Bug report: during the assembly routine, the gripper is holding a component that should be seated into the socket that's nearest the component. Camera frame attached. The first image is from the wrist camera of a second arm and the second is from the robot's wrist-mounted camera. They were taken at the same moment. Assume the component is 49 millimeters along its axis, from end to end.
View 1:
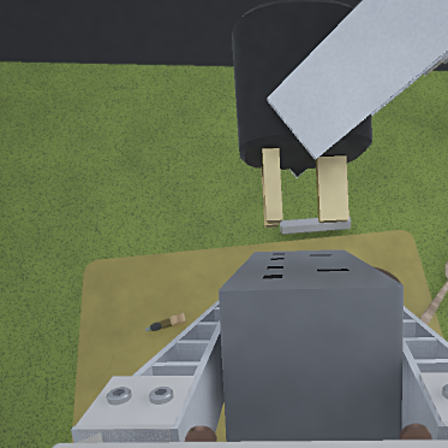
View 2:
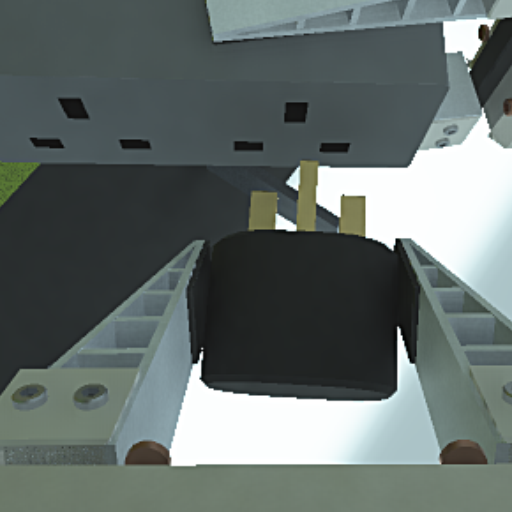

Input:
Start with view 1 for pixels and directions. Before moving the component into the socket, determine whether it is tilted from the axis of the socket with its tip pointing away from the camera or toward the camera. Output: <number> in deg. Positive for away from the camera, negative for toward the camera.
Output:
-3.7

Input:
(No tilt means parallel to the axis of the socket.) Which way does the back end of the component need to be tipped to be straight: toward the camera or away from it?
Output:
The back end needs to be tipped toward the camera.
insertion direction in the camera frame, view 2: [0.00, -0.95, 0.32]
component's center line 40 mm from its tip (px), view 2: [299, 350]
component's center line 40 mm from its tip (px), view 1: [299, 73]
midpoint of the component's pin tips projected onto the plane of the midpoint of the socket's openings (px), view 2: [308, 128]
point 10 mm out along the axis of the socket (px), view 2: [294, 166]
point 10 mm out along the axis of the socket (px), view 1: [306, 236]
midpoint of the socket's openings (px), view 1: [306, 270]
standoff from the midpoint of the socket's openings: 13.6 mm
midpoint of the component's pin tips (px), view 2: [309, 180]
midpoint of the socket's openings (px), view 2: [293, 128]
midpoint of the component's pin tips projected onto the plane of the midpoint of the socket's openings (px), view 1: [307, 272]
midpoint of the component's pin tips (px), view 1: [306, 223]

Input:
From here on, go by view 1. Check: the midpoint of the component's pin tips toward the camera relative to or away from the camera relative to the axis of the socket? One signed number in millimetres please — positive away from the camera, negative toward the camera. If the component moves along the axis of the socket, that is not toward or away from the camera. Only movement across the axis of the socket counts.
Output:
-3.5

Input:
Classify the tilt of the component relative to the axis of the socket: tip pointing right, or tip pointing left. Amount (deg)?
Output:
right, 1.7 degrees

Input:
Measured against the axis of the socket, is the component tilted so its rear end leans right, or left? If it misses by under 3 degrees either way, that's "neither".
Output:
neither

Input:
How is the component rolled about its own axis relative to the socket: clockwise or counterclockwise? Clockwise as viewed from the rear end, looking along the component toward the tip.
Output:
counterclockwise

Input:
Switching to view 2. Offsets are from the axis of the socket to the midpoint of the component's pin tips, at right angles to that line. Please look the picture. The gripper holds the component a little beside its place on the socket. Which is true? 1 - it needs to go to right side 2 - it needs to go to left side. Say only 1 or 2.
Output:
2

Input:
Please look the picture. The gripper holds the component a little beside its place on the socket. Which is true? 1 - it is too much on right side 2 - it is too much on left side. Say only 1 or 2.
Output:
1
